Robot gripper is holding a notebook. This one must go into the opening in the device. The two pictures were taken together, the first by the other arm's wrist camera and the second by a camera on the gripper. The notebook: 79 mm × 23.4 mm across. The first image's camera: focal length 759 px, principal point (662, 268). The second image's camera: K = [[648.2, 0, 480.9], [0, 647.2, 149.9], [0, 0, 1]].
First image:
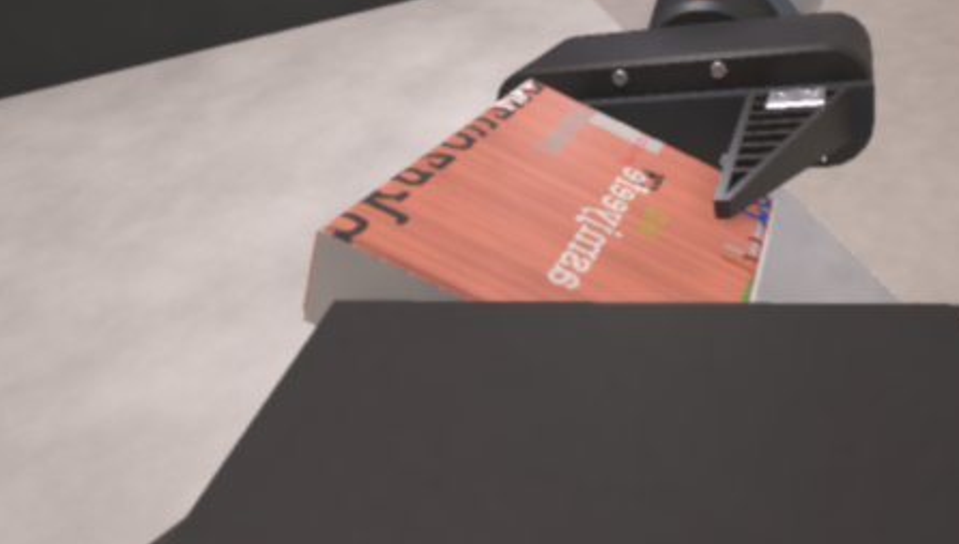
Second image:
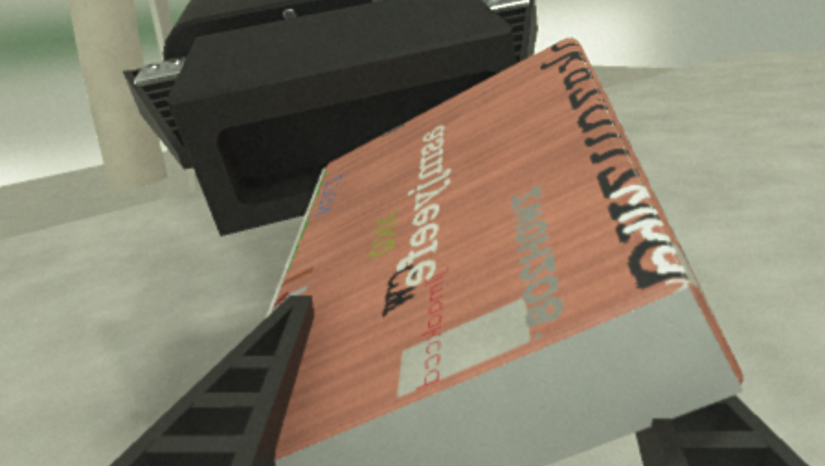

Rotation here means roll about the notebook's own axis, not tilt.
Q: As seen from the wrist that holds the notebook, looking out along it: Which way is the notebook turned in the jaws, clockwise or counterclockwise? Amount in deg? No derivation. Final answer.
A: counterclockwise, 30.3 degrees

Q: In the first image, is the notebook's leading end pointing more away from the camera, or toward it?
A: toward

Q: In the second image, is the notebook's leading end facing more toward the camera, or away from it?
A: away

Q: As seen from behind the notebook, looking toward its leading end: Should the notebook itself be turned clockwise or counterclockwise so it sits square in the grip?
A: clockwise
